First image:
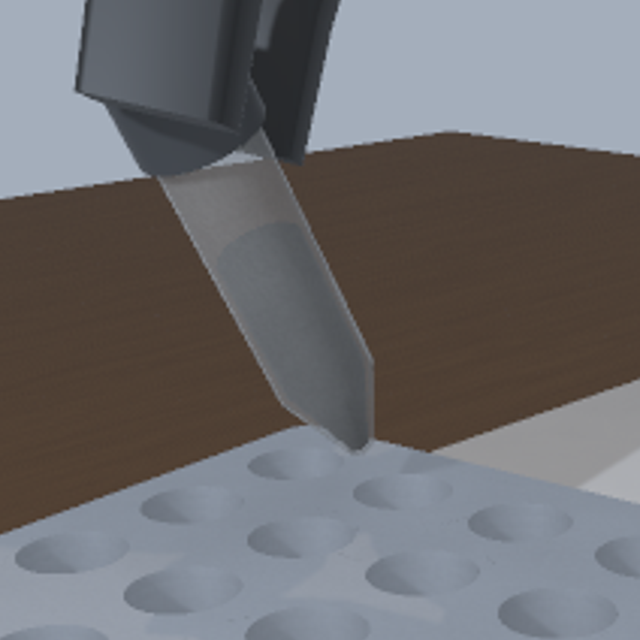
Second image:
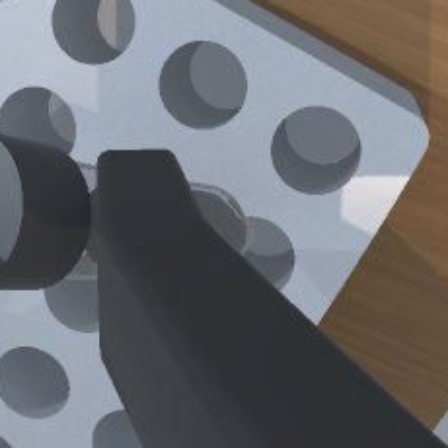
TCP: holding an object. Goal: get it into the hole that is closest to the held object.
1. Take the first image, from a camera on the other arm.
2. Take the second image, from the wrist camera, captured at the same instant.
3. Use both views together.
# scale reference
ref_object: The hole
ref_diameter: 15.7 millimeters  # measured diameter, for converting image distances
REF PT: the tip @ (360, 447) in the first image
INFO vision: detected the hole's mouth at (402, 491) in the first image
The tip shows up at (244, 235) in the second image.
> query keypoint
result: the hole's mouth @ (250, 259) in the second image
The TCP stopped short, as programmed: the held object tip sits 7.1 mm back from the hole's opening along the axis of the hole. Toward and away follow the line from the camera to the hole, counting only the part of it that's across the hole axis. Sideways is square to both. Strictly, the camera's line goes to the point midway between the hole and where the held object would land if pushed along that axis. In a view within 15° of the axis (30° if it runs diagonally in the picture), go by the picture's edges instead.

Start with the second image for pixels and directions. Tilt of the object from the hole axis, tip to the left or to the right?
right

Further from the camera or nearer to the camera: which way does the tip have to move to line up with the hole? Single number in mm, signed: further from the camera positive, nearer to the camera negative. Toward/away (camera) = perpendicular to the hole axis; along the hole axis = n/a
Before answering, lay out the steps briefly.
The second image: tip at (244, 235), hole at (250, 259)
The first image: tip at (360, 447), hole at (402, 491)
Let g be the gap along the axis, d the offset away from the second image's camera, and s the offset to the right in the second image
s ≈ -2.8 mm
In the second image it looks -3.2 mm out along the axis: 0.3 g + 0.95 d + 0.03 s = -3.2
In the first image it looks 7.0 mm out along the axis: 0.94 g - 0.21 d + 0.28 s = 7.0
Solving: g = 7.1 mm, d = -5.5 mm
Answer: 5.5

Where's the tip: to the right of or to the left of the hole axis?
left

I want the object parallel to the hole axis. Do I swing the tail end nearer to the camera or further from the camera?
further

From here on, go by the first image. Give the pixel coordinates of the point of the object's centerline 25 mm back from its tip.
(294, 317)

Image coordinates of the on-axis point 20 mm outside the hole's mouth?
(396, 366)

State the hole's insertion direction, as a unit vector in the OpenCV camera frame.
[0.00, 0.90, 0.43]

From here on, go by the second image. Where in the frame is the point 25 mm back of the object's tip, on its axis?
(163, 229)

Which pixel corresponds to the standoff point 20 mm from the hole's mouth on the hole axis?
(234, 294)

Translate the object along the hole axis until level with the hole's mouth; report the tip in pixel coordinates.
(249, 225)

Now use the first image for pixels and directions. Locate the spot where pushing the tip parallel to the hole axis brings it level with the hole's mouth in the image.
(363, 490)

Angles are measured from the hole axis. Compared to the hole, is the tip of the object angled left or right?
Right.
